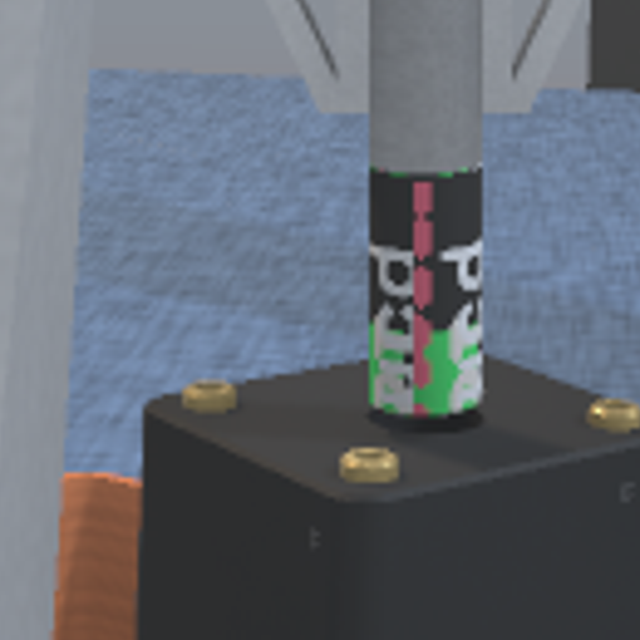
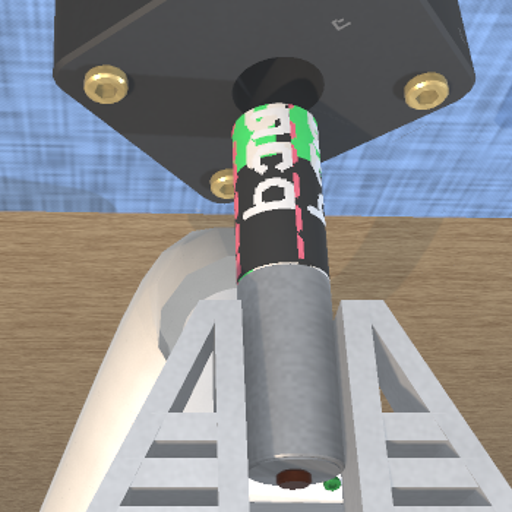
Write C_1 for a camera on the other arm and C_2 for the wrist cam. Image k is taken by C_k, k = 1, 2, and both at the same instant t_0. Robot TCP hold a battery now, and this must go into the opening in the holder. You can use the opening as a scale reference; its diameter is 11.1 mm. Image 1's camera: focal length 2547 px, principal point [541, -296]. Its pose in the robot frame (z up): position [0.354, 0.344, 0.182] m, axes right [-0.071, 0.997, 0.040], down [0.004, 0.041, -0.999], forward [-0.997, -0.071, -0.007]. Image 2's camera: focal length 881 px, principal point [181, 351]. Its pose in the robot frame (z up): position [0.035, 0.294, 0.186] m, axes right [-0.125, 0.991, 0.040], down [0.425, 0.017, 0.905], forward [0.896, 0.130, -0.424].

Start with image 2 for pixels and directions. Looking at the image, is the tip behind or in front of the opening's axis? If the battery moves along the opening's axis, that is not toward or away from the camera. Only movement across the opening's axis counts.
Behind

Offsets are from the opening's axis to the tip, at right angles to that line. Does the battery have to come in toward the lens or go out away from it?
in

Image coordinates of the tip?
[274, 129]

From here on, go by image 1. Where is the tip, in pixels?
[425, 401]

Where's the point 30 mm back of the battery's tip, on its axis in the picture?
[425, 79]

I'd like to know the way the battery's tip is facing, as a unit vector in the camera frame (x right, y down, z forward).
[0.00, 1.00, 0.01]

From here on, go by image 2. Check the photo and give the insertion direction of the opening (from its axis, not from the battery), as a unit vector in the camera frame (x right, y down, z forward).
[-0.04, -0.90, 0.42]

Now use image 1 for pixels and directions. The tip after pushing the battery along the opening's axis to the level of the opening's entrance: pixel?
[423, 429]

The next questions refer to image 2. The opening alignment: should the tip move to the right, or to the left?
Right

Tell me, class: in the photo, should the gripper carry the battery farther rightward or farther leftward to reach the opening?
It should carry it farther rightward.

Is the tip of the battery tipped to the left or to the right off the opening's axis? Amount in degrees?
Right, 2°

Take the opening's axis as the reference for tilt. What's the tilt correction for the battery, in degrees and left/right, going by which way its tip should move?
2° left

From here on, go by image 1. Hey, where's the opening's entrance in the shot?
[426, 416]

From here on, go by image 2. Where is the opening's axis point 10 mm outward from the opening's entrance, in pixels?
[285, 157]

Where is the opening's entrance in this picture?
[278, 90]

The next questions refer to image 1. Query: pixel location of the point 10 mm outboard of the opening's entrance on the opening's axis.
[430, 311]

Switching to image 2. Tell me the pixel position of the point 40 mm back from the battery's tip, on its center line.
[291, 436]

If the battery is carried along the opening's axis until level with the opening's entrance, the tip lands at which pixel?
[272, 113]
